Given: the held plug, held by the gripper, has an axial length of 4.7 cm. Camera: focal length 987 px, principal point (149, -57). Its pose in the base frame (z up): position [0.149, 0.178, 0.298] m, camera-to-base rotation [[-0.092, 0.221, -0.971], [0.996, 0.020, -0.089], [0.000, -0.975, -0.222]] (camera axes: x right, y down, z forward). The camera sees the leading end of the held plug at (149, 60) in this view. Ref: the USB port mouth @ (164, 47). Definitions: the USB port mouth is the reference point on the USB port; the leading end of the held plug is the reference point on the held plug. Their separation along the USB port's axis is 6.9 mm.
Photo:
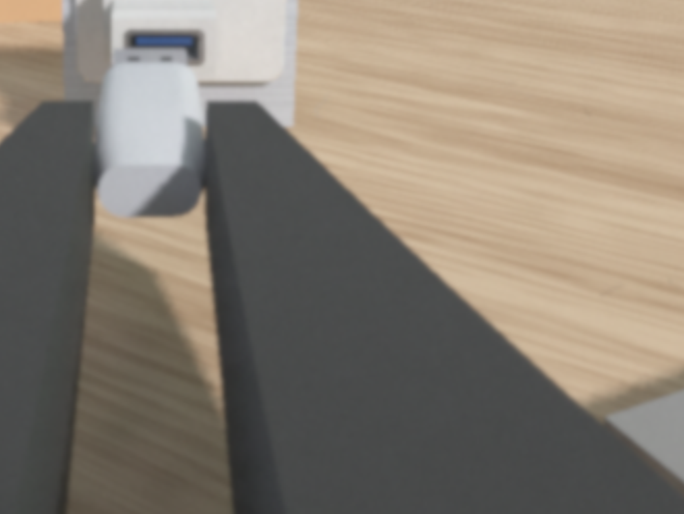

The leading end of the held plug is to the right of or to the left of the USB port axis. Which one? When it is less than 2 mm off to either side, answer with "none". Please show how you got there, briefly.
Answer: Tip at (149, 60), USB port at (164, 47)
Gap along the axis ≈ 6.9 mm
Pushed straight in, it lands at (149, 47)
Its miss has a component of 14.3 px left
Scale that way ≈ 5.75 px/mm
Offset = 14.3 / 5.75 = 2.5 mm
Answer: Left

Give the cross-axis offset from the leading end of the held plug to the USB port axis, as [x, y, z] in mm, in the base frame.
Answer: [-0.2, 2.5, -0.1]

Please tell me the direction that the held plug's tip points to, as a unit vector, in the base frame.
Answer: [-1.00, -0.09, 0.00]

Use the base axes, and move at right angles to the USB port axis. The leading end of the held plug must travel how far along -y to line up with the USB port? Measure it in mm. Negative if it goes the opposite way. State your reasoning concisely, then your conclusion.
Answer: Move right ≈ 2.5 mm, along [-0.09, 1.00, 0.02]
Move to the far side ≈ 0.1 mm, along [0.00, 0.02, -1.00]
y: 2.5 × 1.0 + 0.1 × 0.02 = 2.5 mm
Answer: -2.5

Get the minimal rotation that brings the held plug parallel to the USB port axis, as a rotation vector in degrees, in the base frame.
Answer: [0, 0, 0]
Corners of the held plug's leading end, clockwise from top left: (113, 47), (185, 47), (185, 73), (114, 73)
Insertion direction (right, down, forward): [0.00, -0.22, 0.98]
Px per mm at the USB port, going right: 5.7
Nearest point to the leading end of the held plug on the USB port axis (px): (164, 61)
